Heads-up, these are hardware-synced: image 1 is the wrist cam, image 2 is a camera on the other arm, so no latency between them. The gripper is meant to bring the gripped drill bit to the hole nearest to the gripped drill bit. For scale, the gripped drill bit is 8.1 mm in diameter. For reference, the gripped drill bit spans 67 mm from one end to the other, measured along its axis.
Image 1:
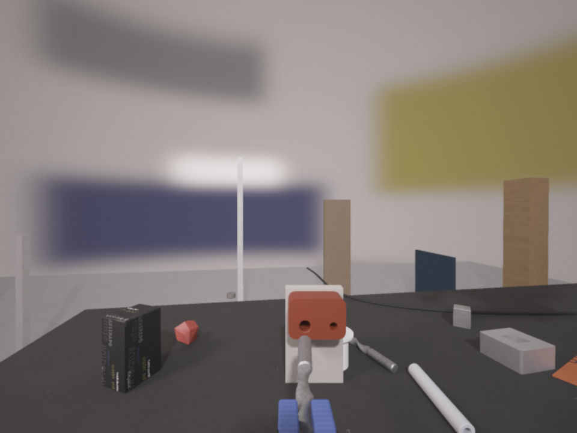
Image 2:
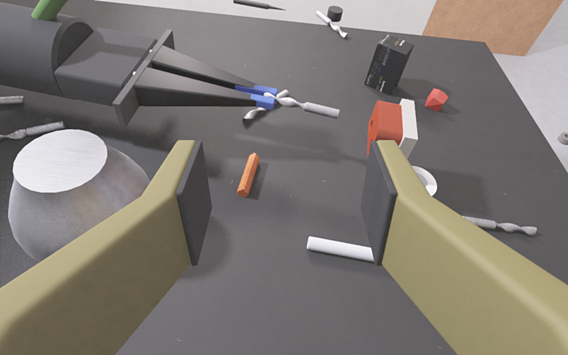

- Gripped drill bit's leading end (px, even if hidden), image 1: [304, 341]
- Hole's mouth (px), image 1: [305, 326]
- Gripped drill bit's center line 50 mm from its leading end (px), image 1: [304, 395]
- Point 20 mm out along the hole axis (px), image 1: [307, 339]
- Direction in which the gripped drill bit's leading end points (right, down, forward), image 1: [0.08, -0.02, 1.00]
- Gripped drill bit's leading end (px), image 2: [339, 114]
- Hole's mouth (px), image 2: [371, 125]
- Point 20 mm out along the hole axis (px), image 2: [348, 120]
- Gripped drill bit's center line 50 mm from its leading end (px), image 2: [283, 101]
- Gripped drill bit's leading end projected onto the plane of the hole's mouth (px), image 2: [372, 121]
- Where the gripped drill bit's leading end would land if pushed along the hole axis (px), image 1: [301, 322]
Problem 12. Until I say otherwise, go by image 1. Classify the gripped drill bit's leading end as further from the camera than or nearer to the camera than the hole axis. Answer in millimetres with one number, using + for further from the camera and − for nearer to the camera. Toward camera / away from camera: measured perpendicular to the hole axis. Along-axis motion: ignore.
-3.3
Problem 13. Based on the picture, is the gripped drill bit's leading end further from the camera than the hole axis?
No
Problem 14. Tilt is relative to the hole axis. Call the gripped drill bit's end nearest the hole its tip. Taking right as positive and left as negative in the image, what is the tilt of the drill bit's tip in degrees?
4.5°
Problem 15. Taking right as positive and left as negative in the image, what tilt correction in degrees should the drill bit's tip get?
-4.5°
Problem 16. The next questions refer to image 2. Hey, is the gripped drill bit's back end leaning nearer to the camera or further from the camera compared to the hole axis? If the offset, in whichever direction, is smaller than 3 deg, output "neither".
Further
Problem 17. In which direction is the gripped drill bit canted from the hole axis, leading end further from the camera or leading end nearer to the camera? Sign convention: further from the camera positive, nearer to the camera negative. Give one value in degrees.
-3.7
